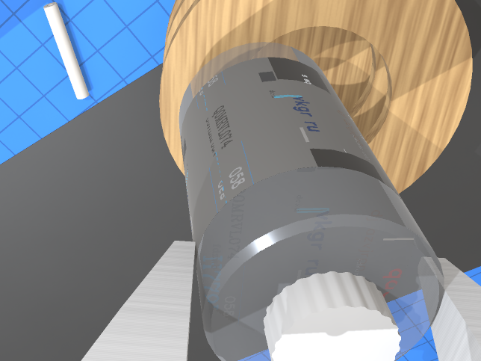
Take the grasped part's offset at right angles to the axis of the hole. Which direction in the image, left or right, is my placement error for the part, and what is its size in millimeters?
Left, 23 mm

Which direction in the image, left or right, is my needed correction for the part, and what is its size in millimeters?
Right, 23 mm

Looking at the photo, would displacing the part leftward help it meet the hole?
No

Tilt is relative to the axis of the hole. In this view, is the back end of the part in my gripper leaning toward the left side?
No

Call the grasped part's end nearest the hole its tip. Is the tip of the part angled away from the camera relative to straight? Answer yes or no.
no

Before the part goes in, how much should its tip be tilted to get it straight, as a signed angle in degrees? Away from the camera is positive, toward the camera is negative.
+1.5°

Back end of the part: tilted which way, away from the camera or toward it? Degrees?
Away from the camera, 1.5°
